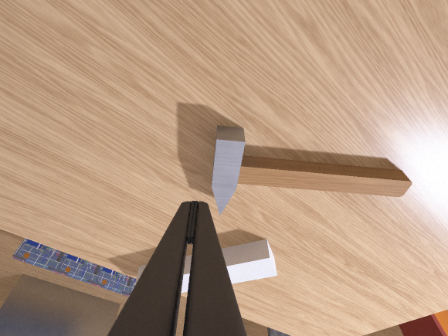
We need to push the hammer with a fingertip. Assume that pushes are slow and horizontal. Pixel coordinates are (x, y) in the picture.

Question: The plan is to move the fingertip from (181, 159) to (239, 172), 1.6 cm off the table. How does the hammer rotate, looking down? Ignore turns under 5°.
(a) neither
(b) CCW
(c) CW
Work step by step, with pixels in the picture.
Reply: In the picture, it goes mostly right.
The center of mass is at (236, 168). Projected to the push's height, it's at (237, 172).
The push's line passes through the center of mass.
Pushing right, through the center of mass, slides it with almost no turn.
Answer: a
